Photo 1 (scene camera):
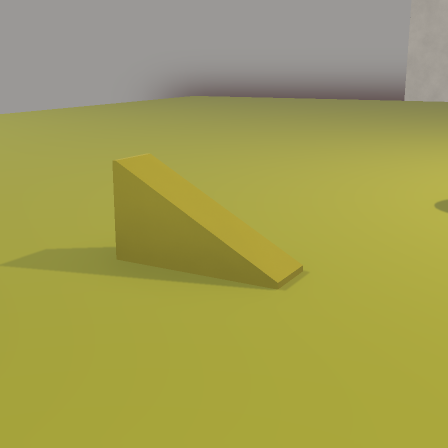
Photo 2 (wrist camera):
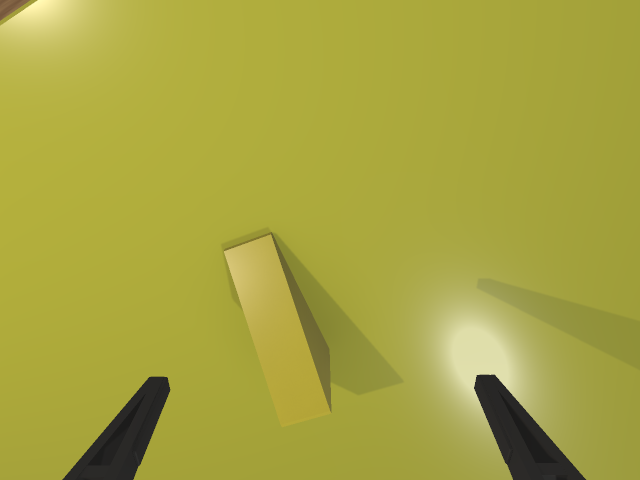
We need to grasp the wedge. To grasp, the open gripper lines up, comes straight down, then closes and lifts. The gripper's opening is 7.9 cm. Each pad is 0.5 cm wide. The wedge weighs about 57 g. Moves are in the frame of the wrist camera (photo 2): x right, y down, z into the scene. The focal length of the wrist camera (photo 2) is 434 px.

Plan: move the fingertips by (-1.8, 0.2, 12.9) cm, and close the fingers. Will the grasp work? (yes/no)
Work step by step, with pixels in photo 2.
Open fingertips: (217, 310) and (359, 309)
Their height above the table: 1.1 cm
Way in: clear.
The fingers overlap it by 1.8 cm from their tips.
Width at the pads: 2.9 cm
Once gripped, the pads press on it about 15° from head-on.
Weight: about 57 g
Center of mass: (287, 337), 1.4 cm horizontally from the middle of where it's gripped
The pads can hold that.
Answer: yes

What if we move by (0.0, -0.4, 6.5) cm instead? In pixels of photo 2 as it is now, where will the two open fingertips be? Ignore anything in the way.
(225, 321) and (418, 320)

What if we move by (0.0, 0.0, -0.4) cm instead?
(164, 388) and (480, 386)

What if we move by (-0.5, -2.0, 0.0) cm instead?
(150, 307) and (456, 305)

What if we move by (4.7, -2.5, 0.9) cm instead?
(348, 283) and (630, 281)
